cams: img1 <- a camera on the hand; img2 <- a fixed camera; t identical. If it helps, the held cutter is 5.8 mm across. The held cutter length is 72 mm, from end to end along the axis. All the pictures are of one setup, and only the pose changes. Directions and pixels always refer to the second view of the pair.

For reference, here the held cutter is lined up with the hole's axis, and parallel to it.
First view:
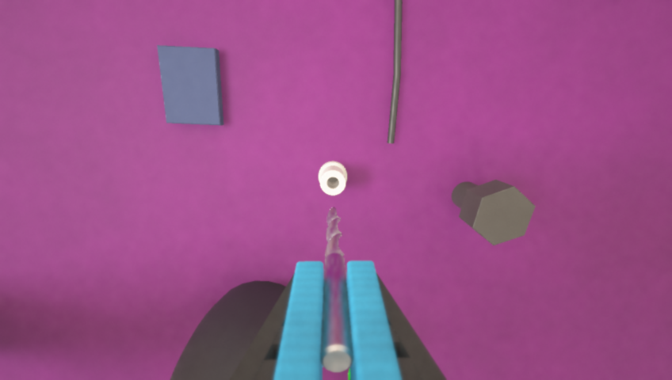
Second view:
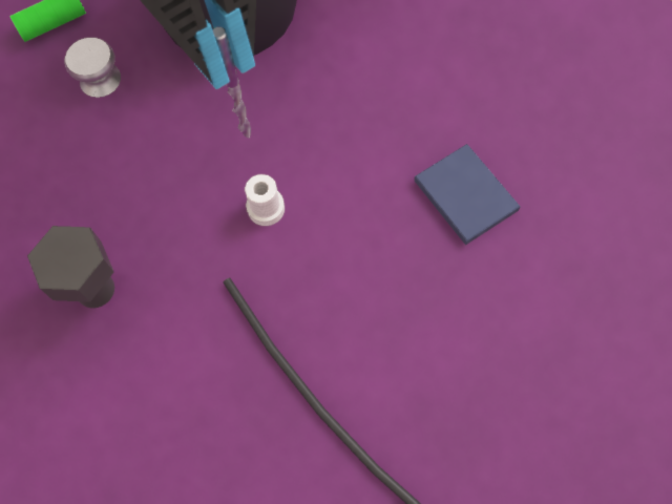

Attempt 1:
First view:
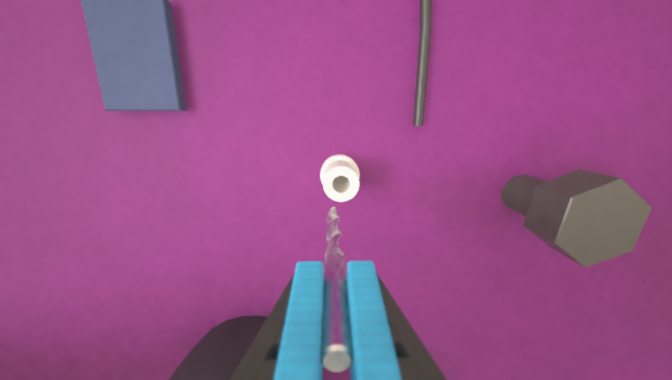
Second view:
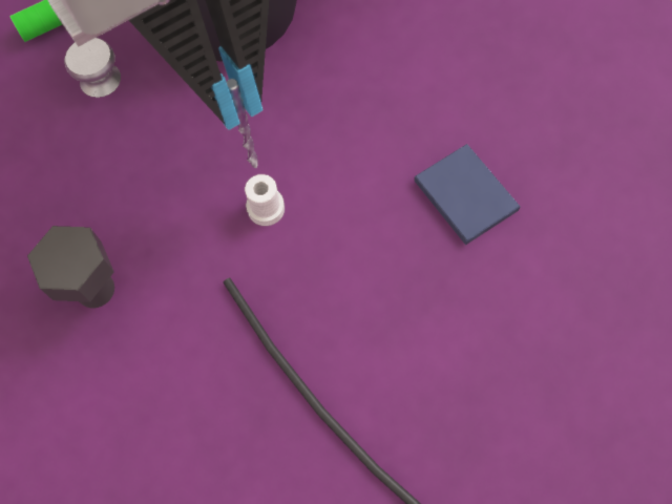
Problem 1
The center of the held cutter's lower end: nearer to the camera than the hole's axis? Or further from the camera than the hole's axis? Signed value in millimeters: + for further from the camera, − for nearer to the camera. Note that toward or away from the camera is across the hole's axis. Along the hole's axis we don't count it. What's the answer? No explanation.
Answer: 12
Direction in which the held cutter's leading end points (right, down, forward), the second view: [0.04, 0.38, 0.92]

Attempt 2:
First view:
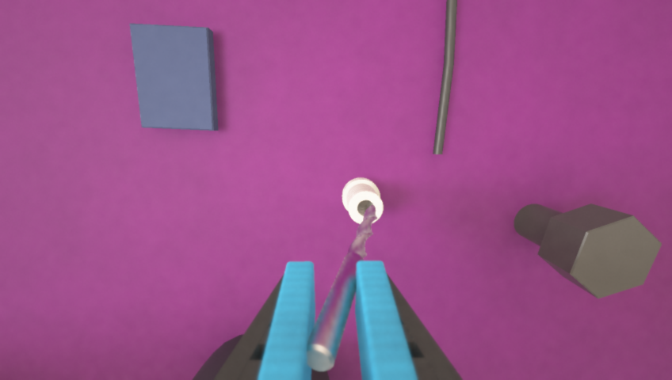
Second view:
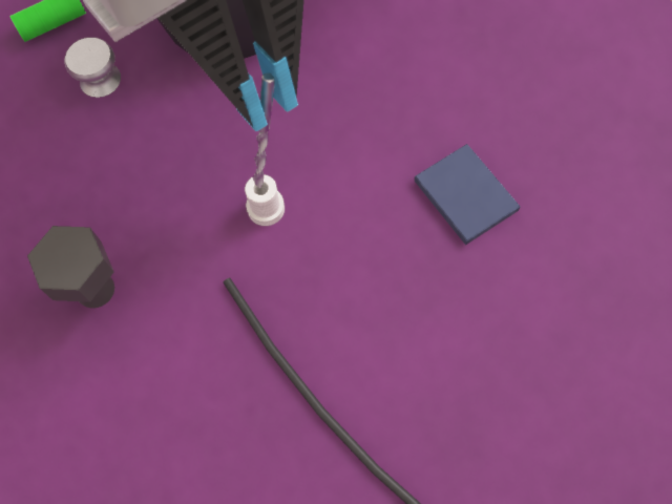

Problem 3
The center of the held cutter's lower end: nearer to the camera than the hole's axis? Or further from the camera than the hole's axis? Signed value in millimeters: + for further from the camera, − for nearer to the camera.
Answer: -2
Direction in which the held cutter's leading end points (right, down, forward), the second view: [-0.14, 0.57, 0.81]

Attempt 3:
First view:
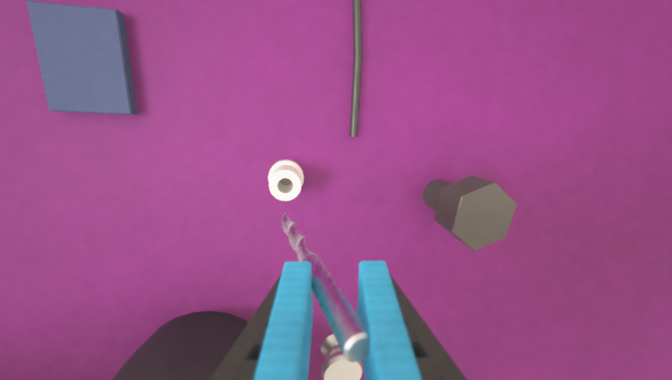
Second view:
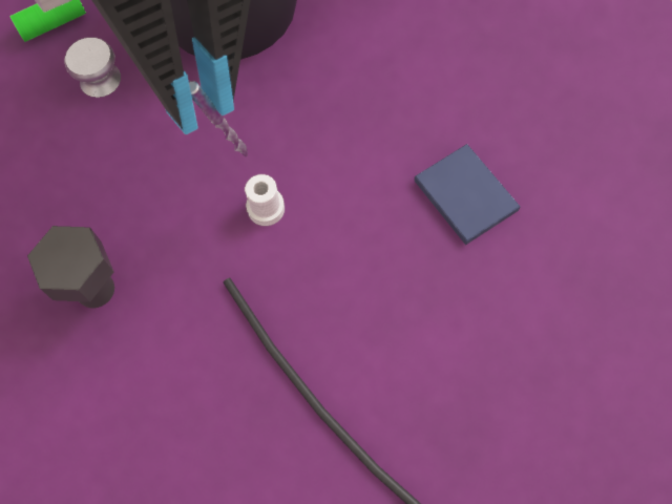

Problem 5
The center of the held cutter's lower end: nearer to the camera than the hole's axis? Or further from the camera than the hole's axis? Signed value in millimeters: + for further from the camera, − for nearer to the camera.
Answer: 8
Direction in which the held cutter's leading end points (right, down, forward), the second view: [0.19, 0.25, 0.95]

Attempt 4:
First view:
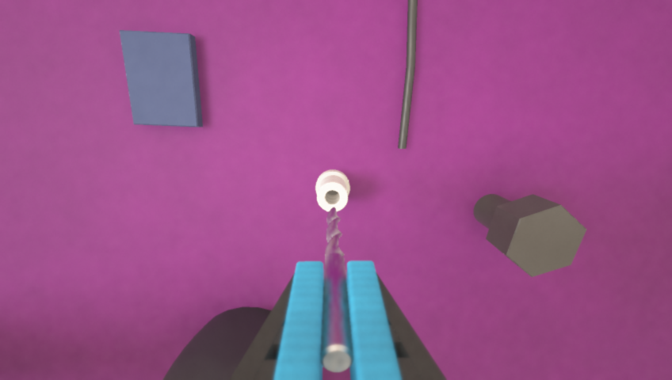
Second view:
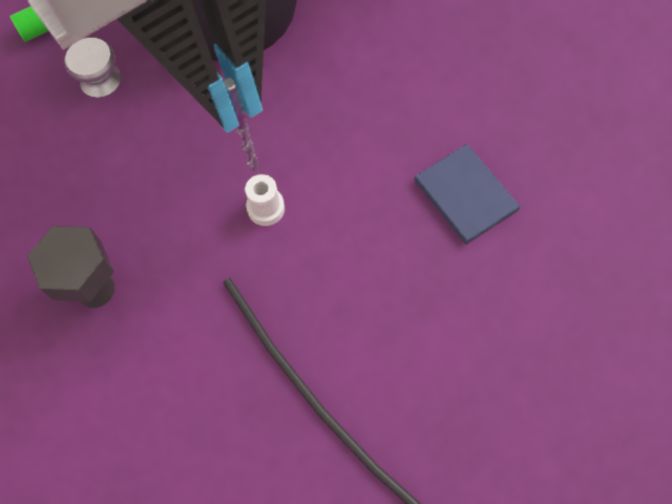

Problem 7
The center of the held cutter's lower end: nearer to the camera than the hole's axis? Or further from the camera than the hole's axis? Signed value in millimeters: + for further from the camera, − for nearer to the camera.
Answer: -1
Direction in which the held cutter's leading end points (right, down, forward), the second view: [0.05, 0.37, 0.93]

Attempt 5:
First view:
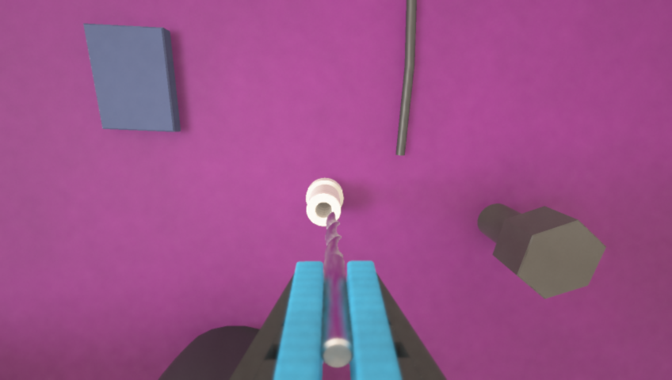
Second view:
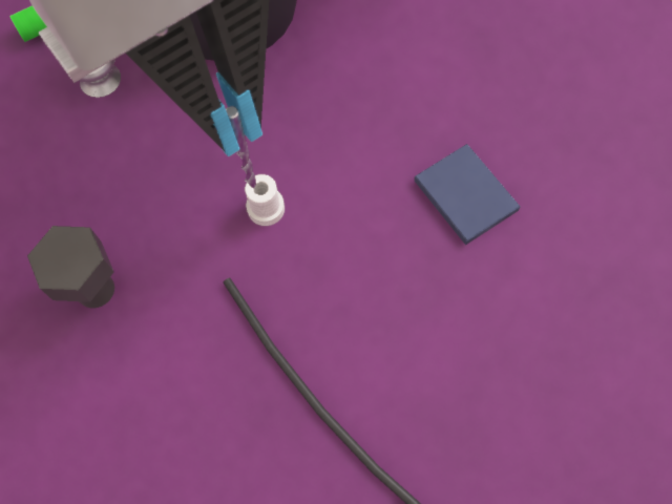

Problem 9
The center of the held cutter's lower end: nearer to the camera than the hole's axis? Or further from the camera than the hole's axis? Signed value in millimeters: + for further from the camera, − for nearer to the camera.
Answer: -1
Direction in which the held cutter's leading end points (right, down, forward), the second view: [0.02, 0.34, 0.94]
